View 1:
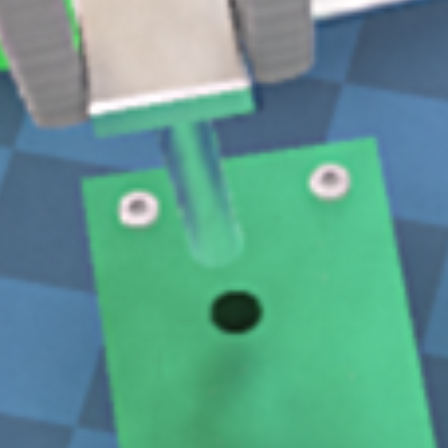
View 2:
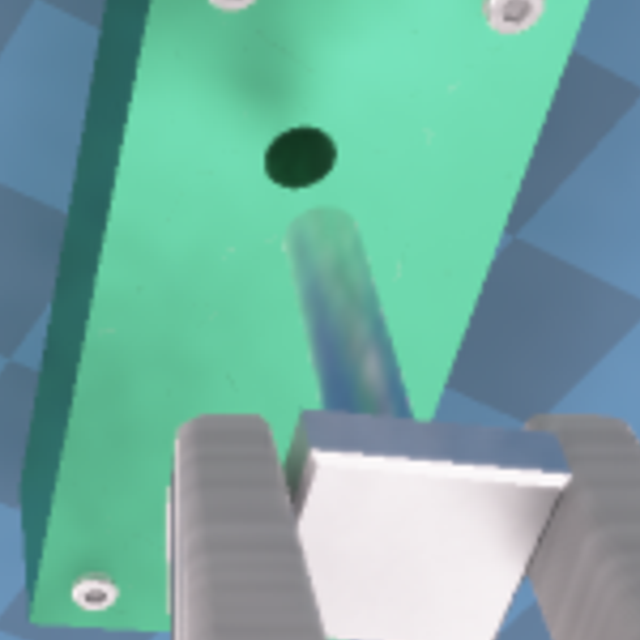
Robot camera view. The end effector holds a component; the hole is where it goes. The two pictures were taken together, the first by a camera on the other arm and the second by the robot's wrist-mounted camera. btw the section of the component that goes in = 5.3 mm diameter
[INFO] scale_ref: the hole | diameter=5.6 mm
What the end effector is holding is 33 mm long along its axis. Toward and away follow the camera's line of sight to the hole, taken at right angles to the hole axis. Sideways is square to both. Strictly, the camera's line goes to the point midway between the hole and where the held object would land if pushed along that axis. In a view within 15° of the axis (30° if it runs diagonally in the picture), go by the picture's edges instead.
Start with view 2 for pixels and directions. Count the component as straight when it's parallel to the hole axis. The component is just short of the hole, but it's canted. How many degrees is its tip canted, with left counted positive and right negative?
-2°

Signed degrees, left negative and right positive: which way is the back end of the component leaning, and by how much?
-2°

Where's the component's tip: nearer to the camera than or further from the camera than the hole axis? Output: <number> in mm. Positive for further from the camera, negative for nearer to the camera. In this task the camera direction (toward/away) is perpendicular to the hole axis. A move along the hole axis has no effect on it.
-0.5

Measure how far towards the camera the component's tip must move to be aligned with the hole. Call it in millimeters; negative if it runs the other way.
-0.5
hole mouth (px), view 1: x=236, y=312
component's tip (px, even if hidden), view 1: x=217, y=248
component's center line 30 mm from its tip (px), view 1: x=164, y=56
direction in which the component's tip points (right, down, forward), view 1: [0.00, 0.41, 0.91]
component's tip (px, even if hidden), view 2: x=320, y=233
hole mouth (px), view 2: x=300, y=158
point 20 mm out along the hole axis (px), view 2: x=352, y=312
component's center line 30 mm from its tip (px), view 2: x=395, y=522
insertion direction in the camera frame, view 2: [0.00, -0.64, 0.77]
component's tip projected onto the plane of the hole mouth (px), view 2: x=294, y=154
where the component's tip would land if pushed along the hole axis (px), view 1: x=230, y=310

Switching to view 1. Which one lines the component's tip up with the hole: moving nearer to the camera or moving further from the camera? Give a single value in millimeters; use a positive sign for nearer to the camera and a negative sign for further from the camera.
+0.3
